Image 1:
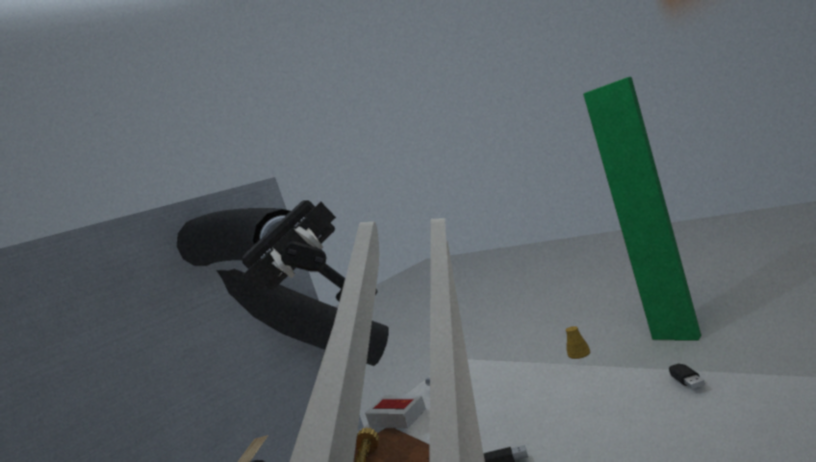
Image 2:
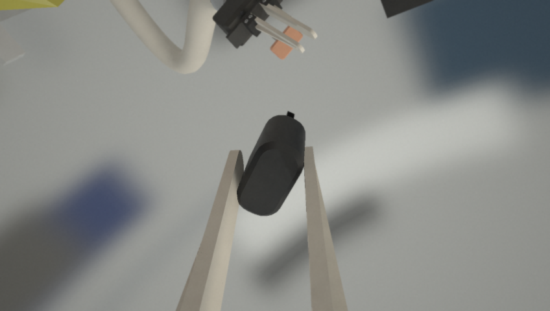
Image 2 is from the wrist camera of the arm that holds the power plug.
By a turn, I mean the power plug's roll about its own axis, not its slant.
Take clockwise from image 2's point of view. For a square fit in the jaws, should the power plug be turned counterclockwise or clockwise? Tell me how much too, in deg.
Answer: Counterclockwise, 29°
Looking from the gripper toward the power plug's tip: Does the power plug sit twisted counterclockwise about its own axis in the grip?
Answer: No
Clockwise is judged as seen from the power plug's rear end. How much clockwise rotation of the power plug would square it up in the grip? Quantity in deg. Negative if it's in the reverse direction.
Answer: -29
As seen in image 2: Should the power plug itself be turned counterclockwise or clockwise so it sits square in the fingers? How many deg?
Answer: Counterclockwise, 29°
